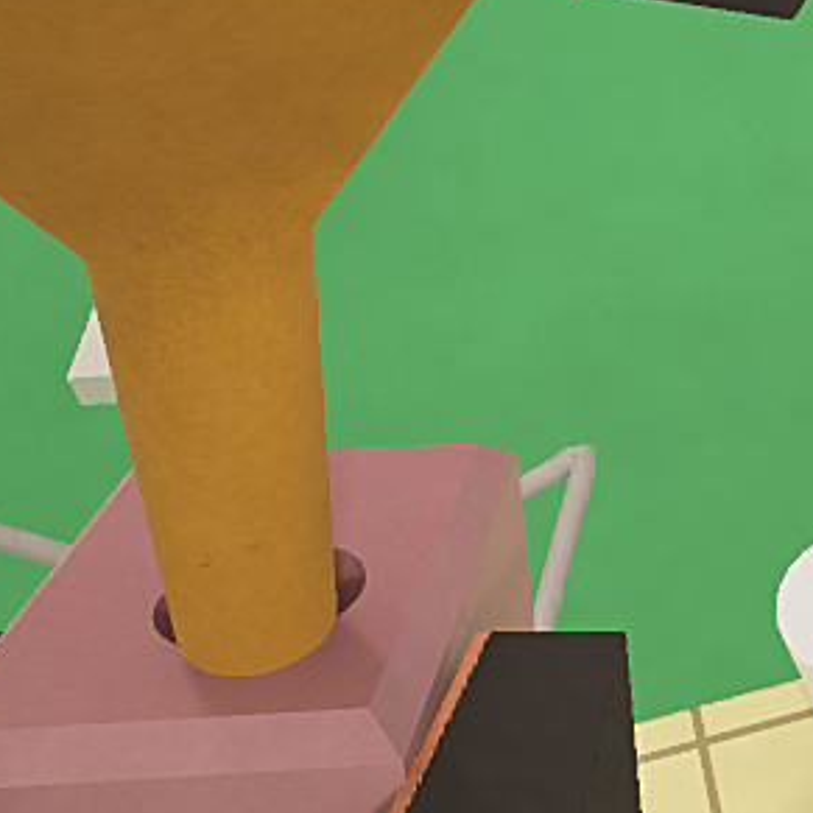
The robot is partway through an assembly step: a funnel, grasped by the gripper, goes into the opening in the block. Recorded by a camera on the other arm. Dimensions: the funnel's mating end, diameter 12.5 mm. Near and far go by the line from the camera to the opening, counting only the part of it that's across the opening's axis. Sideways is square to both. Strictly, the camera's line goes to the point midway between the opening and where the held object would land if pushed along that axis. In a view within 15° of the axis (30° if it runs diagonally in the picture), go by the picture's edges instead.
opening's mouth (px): [261, 594]
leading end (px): [257, 620]
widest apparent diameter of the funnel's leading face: 165 px
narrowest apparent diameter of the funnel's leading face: 103 px
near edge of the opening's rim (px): [269, 645]
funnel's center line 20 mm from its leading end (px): [221, 381]
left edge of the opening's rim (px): [152, 618]
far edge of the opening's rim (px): [254, 548]
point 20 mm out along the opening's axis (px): [221, 330]
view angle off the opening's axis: 61°
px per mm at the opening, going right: 15.8
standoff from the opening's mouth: 1.2 mm
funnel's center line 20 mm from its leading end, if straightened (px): [215, 346]
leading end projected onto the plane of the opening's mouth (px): [260, 636]
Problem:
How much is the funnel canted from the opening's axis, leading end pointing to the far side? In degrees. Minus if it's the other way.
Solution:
13
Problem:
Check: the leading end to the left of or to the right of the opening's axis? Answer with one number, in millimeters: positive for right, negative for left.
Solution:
-0.5
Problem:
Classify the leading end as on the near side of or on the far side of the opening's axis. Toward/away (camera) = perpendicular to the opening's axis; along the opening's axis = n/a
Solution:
near side
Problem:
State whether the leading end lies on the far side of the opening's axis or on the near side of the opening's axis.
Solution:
near side
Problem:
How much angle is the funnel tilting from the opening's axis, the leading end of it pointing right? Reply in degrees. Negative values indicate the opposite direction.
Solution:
0
